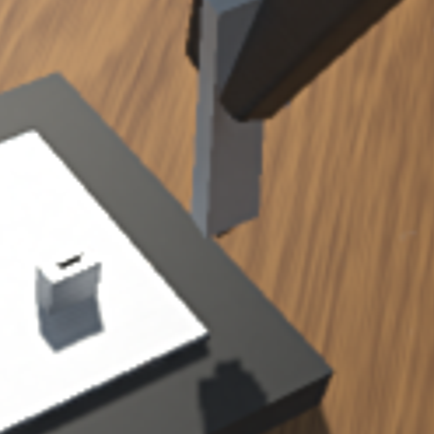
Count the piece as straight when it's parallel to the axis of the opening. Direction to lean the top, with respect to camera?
Away from the camera.
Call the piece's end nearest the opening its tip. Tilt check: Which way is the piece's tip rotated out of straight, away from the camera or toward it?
The tip is rotated 6° away from the camera.
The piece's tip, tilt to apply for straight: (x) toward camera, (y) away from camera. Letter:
x
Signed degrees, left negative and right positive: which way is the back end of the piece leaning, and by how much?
-8°
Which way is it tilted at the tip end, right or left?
right
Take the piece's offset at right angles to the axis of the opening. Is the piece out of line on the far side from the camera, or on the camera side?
On the far side from the camera, 10.6 mm.
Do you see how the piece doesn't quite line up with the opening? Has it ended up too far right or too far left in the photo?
It's ended up too far right.
